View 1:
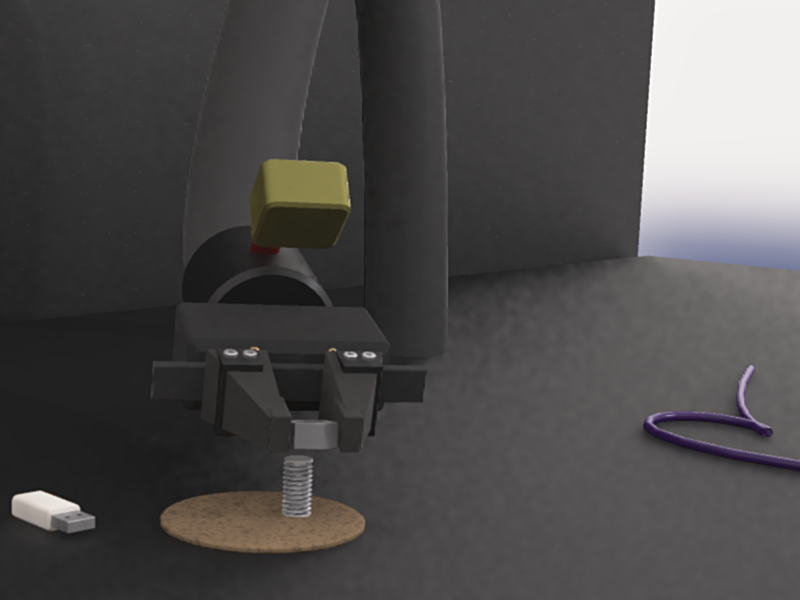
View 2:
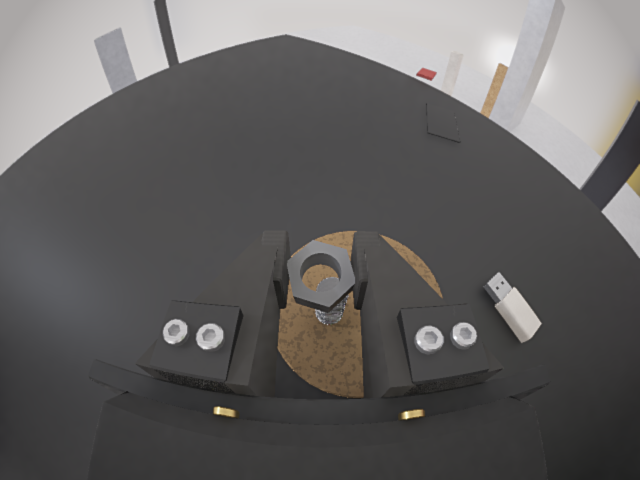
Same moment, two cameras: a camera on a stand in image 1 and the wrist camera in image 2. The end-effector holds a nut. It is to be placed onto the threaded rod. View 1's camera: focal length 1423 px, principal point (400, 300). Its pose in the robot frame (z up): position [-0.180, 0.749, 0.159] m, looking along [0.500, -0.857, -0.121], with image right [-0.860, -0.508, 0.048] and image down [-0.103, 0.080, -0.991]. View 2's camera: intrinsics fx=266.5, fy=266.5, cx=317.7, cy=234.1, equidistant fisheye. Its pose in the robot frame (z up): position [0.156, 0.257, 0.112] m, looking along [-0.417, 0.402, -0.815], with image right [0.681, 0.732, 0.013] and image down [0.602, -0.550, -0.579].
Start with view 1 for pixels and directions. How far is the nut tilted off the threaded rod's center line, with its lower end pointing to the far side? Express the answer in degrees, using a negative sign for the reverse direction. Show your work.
Lower end at (310, 447)
10 mm back along its center line: (310, 422)
If it were straight, that would be at (311, 422)
The difference has a component of 0.7 px to the far side
At about 0.53 px/mm, that's 0.7 / 0.53 = 1.3 mm
Its top leans asin(1.3 / 10) = 7° that way, so its lower end points to the near side
So: -7

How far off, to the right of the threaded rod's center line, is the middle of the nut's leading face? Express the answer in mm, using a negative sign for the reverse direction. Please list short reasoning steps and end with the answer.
Lower end at (310, 447), threaded rod at (298, 458)
Gap along the axis ≈ 4.8 mm
Pushed straight on, it lands at (309, 459)
Its miss has a component of 11.3 px right
Scale that way ≈ 2.51 px/mm
Offset = 11.3 / 2.51 = 4.5 mm
So: +4.5
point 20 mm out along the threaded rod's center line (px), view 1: (300, 409)
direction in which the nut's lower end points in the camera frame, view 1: [-0.03, 1.00, -0.02]
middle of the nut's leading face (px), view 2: (320, 281)
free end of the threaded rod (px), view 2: (332, 291)
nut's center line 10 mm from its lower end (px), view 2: (320, 272)
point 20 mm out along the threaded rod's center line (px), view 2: (336, 263)
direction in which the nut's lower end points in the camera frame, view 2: [0.00, 0.46, 0.89]
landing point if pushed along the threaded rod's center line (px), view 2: (320, 287)
